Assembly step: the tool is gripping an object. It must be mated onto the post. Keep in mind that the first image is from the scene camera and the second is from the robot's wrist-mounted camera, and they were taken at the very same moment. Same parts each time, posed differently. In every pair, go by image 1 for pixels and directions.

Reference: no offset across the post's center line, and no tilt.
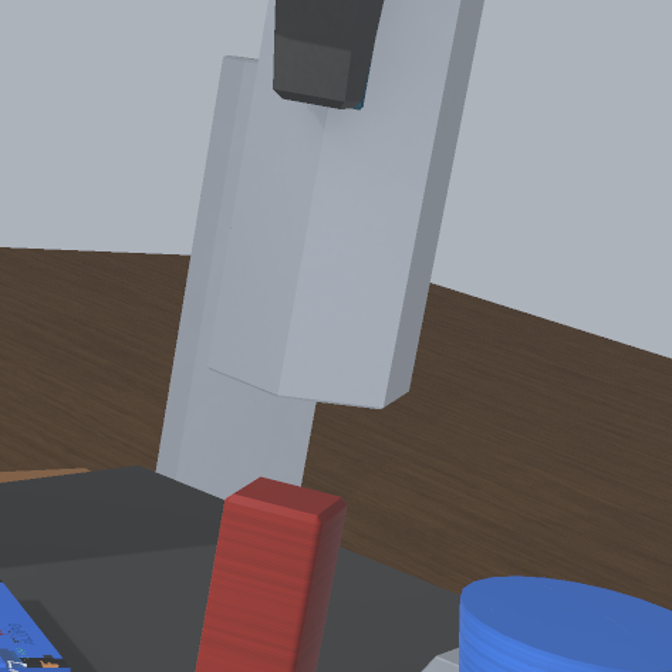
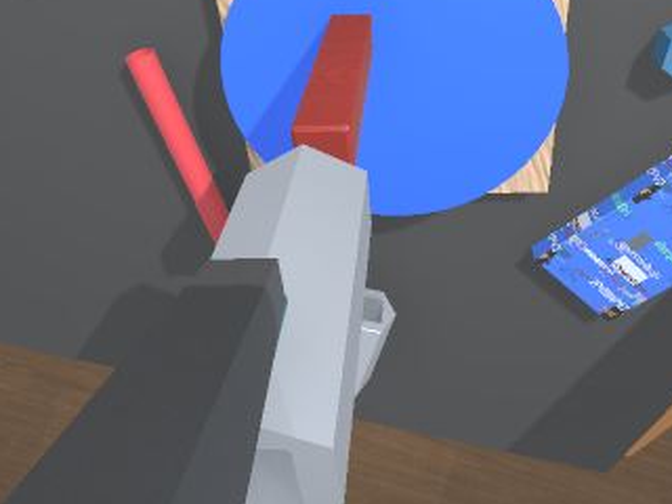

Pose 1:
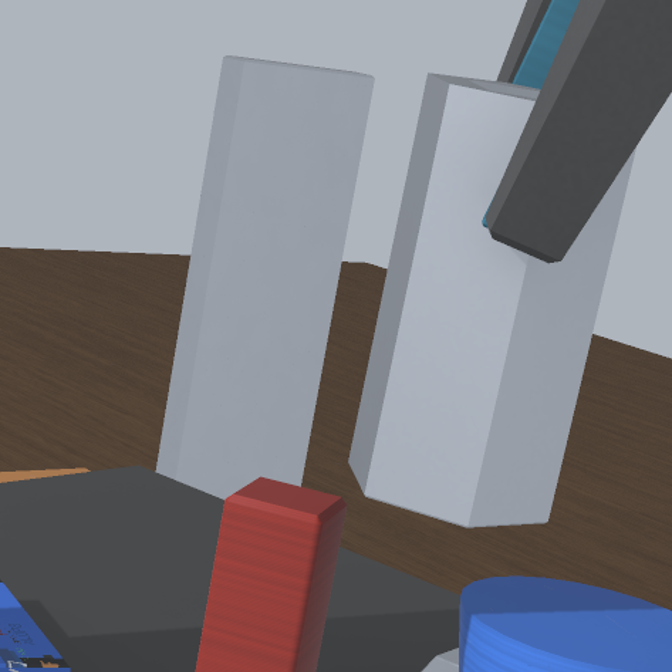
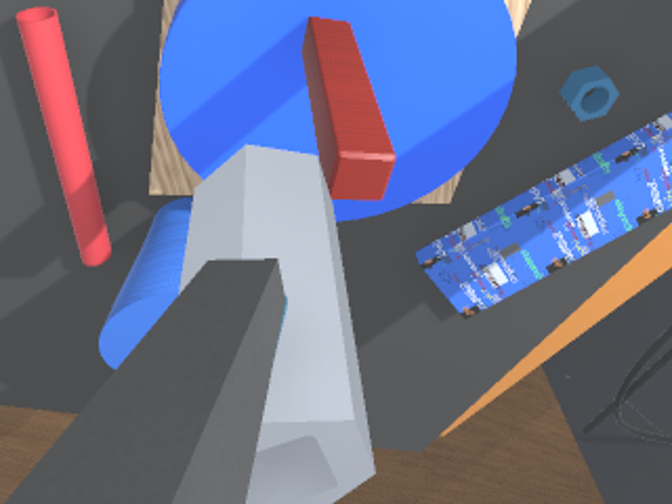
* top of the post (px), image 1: [288, 495]
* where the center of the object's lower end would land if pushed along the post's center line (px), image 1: [437, 531]

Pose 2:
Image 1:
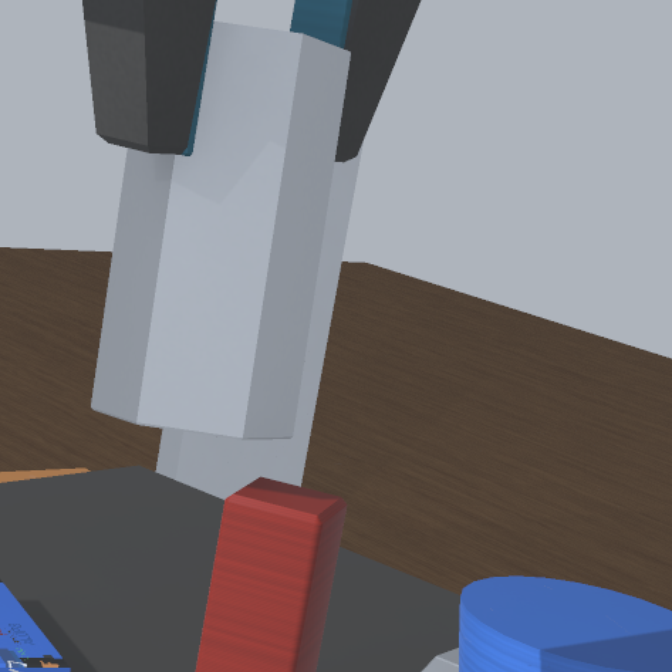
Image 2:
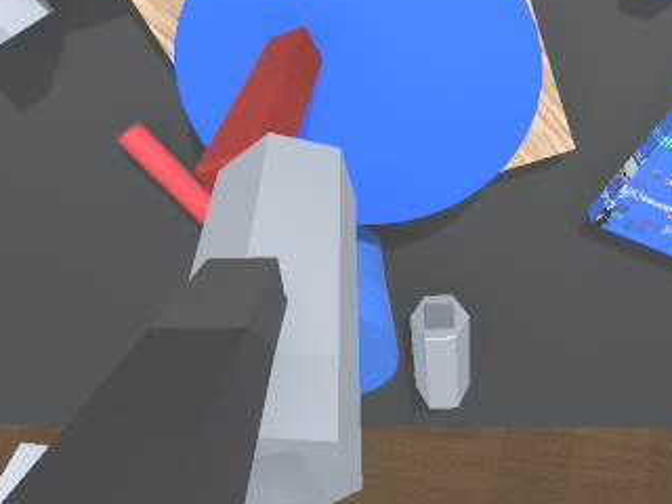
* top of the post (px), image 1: [288, 495]
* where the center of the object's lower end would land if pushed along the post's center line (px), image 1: [183, 470]

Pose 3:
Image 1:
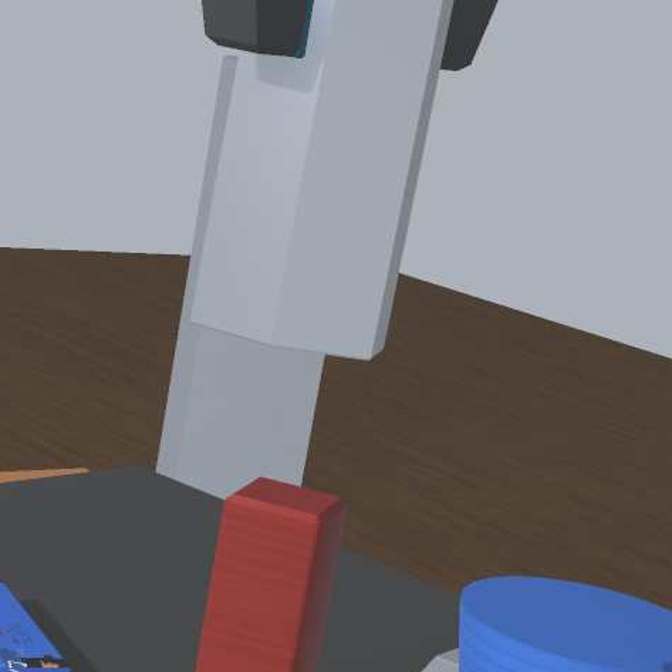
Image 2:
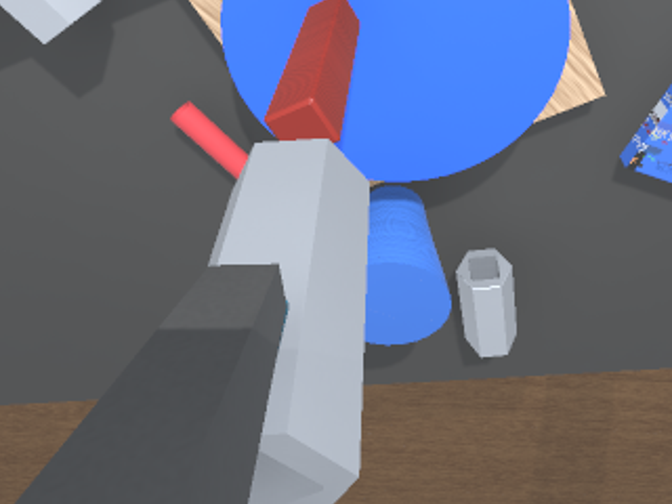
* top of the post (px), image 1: [288, 495]
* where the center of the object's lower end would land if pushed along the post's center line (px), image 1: [261, 488]
